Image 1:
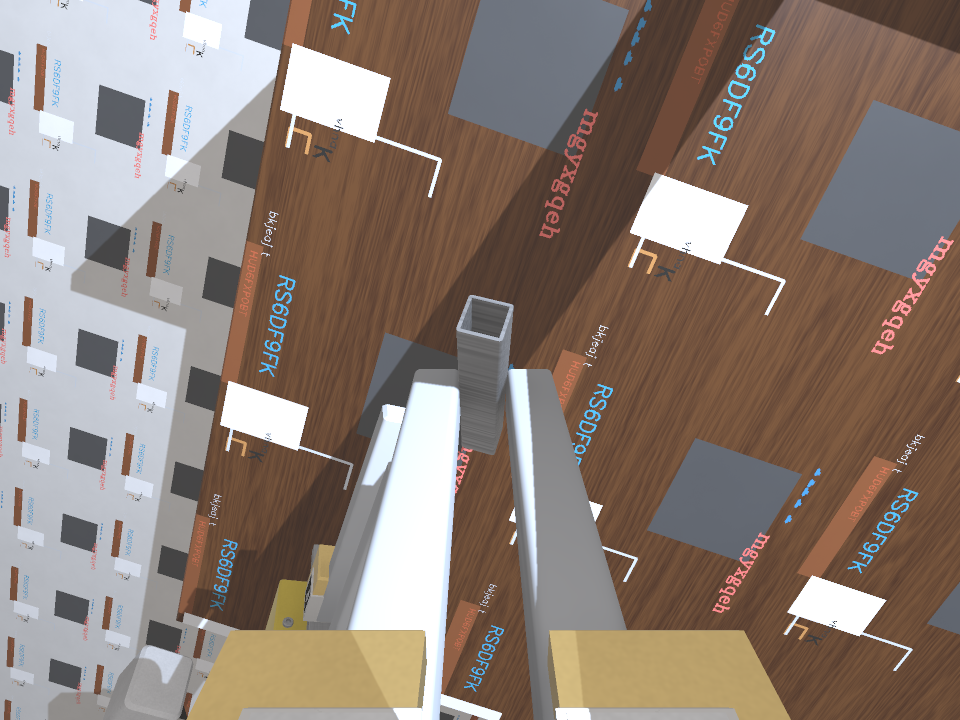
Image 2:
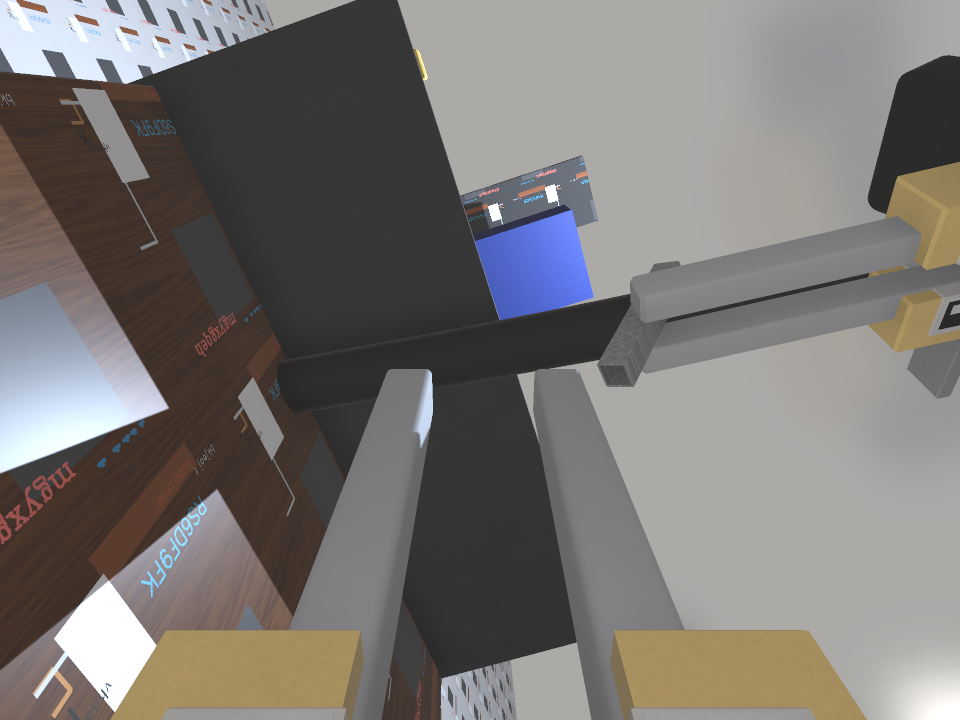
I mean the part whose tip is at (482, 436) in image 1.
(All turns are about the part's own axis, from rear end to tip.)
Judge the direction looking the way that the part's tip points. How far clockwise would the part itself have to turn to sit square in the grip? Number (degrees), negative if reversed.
-17

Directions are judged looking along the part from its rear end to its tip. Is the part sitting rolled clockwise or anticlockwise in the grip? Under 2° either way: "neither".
clockwise

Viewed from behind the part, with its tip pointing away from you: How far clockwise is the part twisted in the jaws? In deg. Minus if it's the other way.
+17
